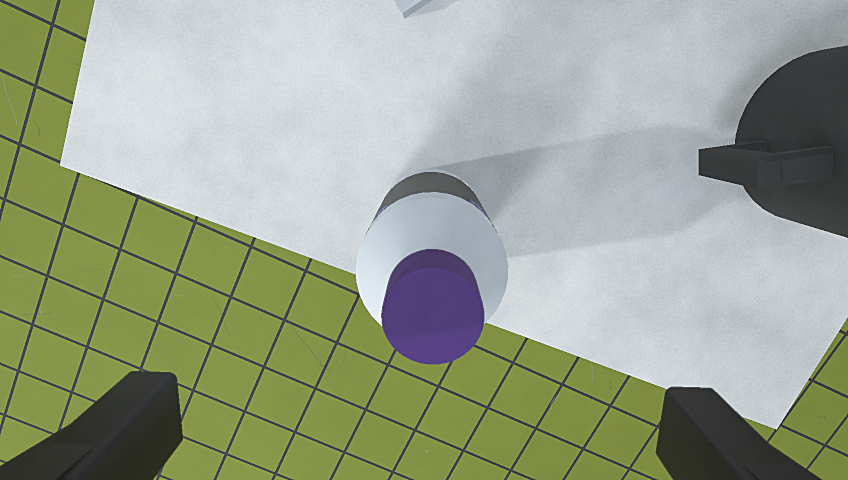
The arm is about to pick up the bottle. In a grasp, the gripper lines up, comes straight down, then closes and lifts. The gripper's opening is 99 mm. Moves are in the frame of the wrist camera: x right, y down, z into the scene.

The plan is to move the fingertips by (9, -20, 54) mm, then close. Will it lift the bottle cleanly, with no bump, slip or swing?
Yes.

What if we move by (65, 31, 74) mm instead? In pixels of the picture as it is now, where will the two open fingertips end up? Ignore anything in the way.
(467, 428) and (748, 436)

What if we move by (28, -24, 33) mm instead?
(341, 277) and (705, 288)

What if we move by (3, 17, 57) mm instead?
(274, 403) and (585, 412)

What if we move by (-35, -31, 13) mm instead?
(56, 254) and (481, 266)

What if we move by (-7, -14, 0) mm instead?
(149, 341) and (627, 355)

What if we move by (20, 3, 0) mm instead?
(278, 420) and (756, 434)
